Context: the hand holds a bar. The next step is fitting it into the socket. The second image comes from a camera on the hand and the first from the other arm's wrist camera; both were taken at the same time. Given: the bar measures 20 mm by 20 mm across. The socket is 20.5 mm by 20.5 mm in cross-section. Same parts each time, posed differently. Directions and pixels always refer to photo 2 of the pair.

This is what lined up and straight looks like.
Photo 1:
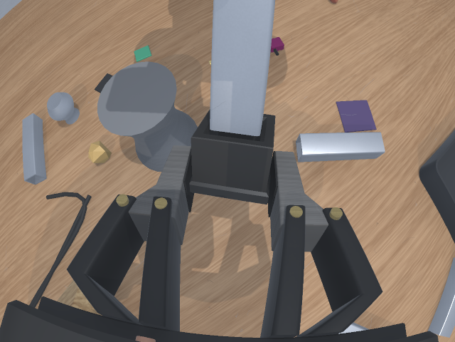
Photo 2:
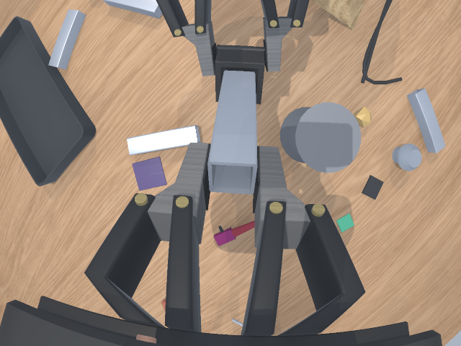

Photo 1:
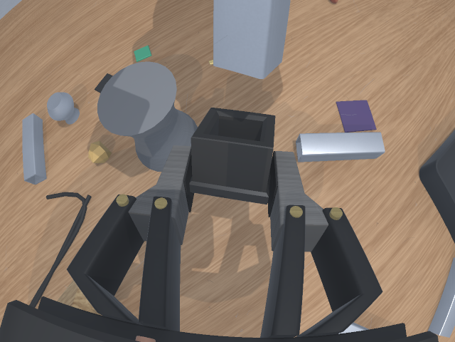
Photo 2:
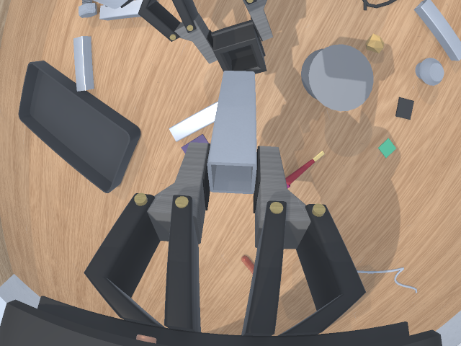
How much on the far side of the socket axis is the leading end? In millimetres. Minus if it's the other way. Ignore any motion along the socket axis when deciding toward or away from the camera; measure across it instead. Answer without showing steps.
-0.7
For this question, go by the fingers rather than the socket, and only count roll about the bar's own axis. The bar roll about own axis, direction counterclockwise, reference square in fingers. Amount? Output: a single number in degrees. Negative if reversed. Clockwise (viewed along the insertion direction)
1
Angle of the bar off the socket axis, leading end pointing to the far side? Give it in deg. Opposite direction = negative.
12
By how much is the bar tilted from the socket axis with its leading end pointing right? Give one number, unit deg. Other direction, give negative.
4
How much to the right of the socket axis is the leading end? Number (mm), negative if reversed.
-2.8
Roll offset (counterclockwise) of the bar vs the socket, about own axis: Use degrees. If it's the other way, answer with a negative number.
-19
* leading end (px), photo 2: (239, 84)
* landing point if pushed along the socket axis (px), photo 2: (237, 60)

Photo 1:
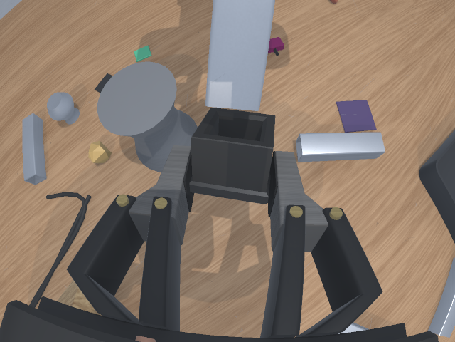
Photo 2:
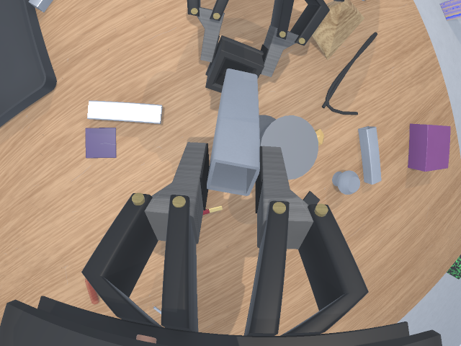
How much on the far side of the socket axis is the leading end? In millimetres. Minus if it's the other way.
-0.3
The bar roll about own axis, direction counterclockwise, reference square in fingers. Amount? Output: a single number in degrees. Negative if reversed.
-11
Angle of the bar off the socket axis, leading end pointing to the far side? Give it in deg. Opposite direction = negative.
-1
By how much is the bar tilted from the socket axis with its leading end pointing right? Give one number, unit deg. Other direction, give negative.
3
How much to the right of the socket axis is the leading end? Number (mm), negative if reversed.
3.3
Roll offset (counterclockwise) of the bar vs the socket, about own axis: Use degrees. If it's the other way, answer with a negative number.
11
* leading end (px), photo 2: (239, 84)
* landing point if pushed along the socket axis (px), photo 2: (238, 76)

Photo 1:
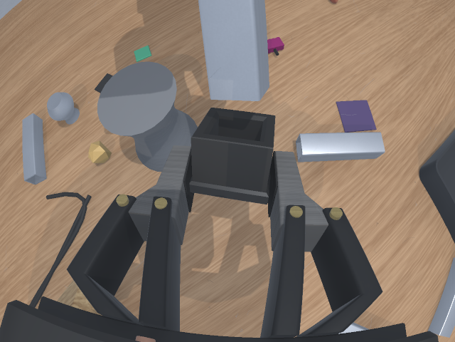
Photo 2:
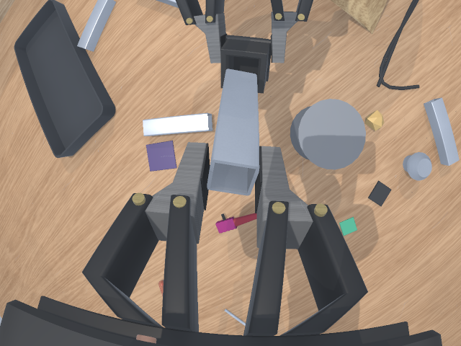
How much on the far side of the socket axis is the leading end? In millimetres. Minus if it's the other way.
2.7
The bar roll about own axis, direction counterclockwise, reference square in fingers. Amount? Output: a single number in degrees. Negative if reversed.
-9
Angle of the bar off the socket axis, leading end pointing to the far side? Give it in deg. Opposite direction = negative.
3
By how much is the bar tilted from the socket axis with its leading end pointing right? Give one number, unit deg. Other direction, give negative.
-8
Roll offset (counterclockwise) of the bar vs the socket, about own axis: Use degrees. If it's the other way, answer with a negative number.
-9
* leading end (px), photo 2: (238, 84)
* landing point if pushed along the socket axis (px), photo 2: (242, 75)
